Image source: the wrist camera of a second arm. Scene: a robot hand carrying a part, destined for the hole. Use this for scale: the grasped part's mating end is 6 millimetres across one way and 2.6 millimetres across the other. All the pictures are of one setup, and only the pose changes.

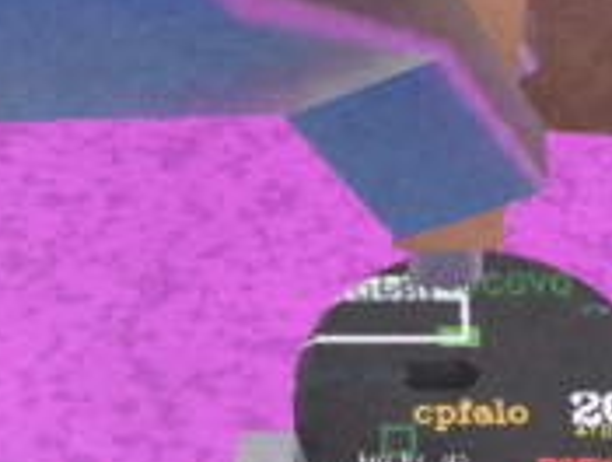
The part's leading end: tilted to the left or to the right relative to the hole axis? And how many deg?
0 degrees
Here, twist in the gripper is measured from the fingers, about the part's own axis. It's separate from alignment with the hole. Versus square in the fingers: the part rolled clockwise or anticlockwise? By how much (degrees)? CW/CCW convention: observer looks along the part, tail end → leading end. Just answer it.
0 degrees
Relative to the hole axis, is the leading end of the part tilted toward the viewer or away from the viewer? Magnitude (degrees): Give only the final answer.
0 degrees
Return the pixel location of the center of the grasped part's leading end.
(444, 275)
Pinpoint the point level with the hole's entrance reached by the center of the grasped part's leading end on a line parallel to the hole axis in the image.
(439, 374)
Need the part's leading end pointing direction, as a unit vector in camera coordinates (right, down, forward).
[0.00, 0.65, 0.76]

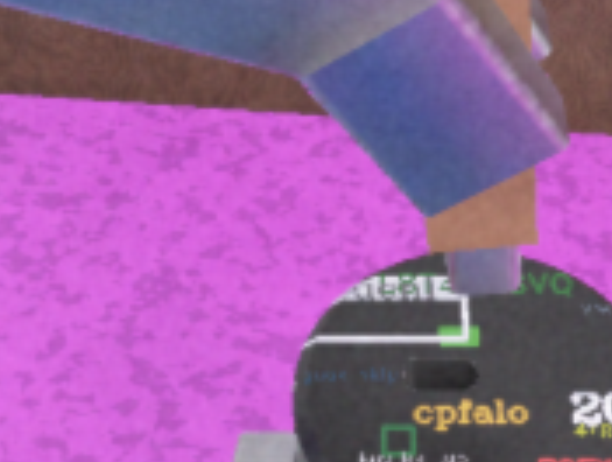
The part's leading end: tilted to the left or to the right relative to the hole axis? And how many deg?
6 degrees right
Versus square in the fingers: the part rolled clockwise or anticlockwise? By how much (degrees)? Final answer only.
0 degrees
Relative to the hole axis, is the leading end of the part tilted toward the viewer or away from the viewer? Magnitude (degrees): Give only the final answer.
8 degrees toward
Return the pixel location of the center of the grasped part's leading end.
(485, 284)
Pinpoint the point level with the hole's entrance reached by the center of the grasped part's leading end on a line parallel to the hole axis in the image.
(477, 375)
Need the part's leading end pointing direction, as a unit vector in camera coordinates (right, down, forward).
[0.09, 0.75, 0.65]

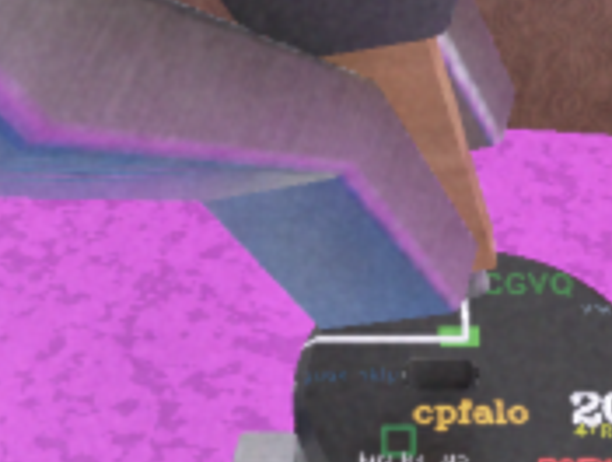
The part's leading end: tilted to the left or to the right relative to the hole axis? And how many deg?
12 degrees right
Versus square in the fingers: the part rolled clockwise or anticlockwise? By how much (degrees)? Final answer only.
13 degrees anticlockwise
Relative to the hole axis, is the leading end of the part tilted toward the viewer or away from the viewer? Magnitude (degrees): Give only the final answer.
9 degrees away
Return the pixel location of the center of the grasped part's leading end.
(455, 287)
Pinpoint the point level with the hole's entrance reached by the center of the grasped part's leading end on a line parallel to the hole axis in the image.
(452, 341)
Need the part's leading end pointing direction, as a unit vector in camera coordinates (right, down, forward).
[0.21, 0.51, 0.83]

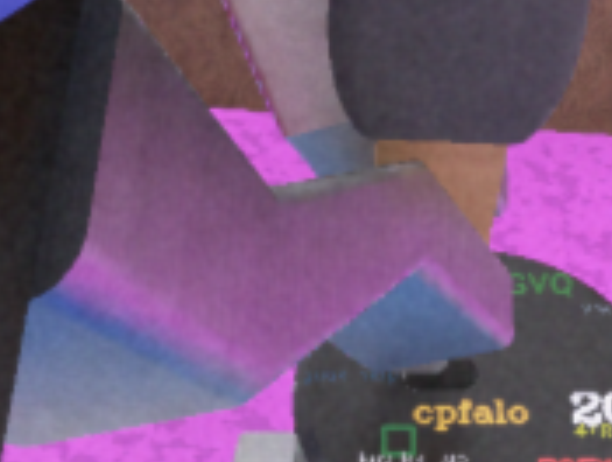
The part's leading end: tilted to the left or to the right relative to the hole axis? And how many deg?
3 degrees left
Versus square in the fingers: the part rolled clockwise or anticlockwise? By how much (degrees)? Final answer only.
0 degrees
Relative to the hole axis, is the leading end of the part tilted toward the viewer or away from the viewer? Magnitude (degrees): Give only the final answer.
8 degrees away
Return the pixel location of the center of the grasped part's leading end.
(412, 360)
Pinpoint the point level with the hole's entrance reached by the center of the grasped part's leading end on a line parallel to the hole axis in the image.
(412, 372)
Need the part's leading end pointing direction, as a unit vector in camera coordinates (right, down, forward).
[-0.05, 0.53, 0.85]
